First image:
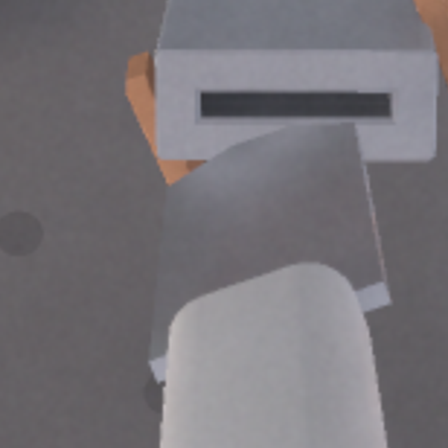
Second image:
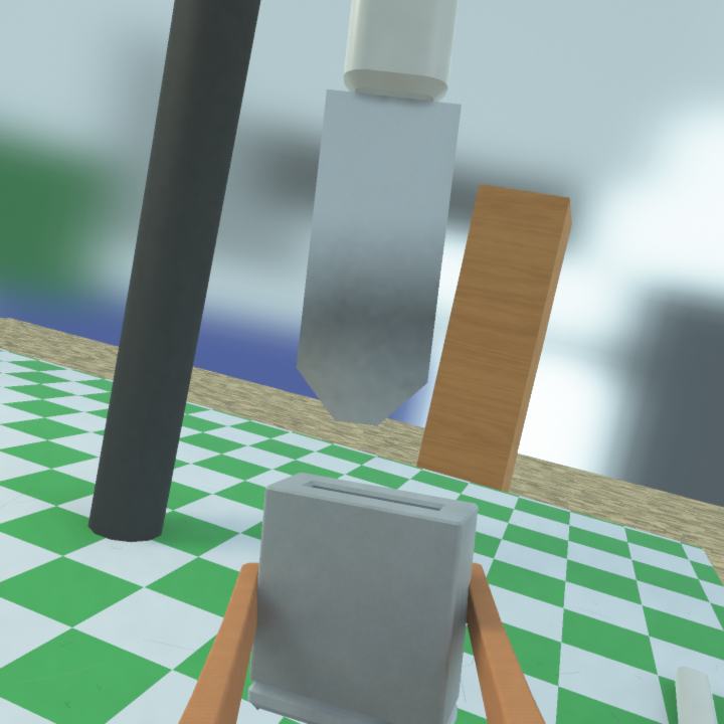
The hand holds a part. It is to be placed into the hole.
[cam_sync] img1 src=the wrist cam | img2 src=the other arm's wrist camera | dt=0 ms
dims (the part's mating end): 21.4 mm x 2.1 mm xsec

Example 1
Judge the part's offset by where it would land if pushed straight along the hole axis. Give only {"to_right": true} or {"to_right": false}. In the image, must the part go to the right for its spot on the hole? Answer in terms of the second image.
{"to_right": true}

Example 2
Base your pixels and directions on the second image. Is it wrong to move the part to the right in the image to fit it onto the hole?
No
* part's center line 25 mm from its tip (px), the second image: [373, 270]
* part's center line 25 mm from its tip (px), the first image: [265, 219]

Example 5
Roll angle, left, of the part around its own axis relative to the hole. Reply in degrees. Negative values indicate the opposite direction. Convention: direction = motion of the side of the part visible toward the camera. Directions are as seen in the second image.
-20
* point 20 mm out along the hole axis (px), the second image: [383, 373]
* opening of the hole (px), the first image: [296, 106]
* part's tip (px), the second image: [356, 423]
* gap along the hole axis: 11.4 mm
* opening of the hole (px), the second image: [372, 494]
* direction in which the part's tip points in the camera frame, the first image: [-0.04, -0.30, 0.95]
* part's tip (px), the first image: [262, 139]

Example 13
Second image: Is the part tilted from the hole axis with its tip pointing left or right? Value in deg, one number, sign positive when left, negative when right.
1

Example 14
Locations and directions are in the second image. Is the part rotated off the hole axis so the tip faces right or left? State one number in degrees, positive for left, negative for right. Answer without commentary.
1

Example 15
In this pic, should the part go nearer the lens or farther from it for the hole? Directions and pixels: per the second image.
Nearer

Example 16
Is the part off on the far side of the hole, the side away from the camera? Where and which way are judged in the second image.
Yes
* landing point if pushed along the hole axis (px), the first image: [264, 109]
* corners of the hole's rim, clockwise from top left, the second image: [305, 485], [313, 481], [441, 504], [436, 509]
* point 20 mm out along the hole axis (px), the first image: [297, 163]
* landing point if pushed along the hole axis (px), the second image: [350, 491]

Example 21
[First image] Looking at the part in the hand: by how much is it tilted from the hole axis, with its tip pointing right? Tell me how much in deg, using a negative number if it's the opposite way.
-1

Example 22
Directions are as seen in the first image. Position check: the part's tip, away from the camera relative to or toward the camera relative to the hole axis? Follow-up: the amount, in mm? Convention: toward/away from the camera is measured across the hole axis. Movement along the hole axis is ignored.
0.3 mm away

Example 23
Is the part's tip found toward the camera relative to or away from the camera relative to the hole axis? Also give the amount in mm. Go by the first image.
0.3 mm away
